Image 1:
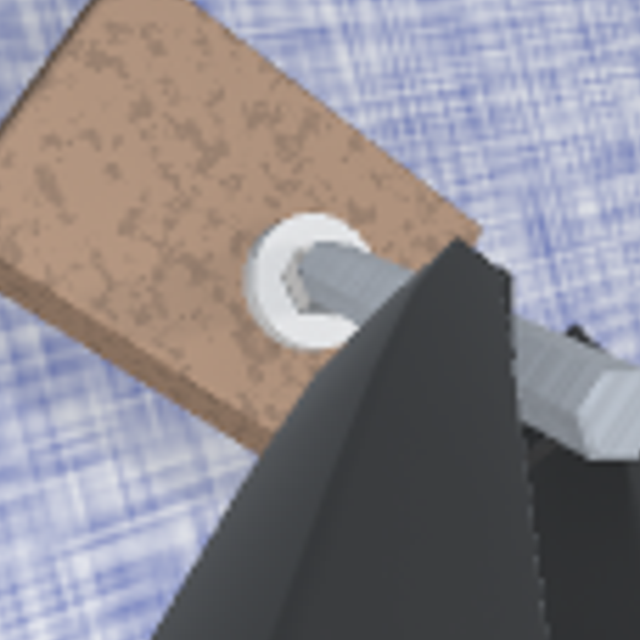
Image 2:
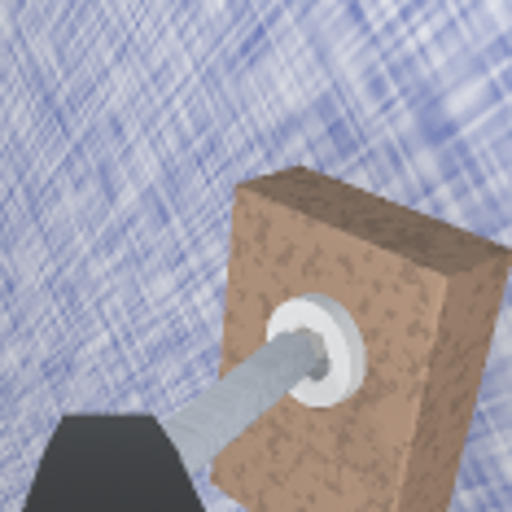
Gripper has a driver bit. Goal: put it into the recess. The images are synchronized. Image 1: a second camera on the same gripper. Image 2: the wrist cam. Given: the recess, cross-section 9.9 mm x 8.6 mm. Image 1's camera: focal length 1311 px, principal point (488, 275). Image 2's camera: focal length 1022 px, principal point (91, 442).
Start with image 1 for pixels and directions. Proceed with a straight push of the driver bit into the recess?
Not yet. Swing the driver bit's tail end 15° up in the image and 12° away from the camera, pivoting on its leading end. Shift the driver bit 1.1 mm down in the image and 1.0 mm towards the camera. Then push it straight in.
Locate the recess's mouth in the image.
(317, 280)
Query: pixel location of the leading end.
(326, 269)
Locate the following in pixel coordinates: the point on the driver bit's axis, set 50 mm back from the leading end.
(485, 348)
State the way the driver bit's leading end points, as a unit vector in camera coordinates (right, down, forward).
[-0.44, -0.17, 0.88]
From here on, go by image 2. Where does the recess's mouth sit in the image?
(306, 354)
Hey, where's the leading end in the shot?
(294, 354)
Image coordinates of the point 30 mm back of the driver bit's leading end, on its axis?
(205, 427)
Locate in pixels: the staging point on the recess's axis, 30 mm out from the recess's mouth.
(168, 413)
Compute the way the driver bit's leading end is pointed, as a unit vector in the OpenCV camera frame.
[0.58, -0.42, 0.70]
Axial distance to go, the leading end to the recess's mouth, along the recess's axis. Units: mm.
1.4 mm
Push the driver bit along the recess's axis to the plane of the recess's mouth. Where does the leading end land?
(300, 351)
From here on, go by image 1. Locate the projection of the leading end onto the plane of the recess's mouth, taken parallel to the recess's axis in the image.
(322, 271)
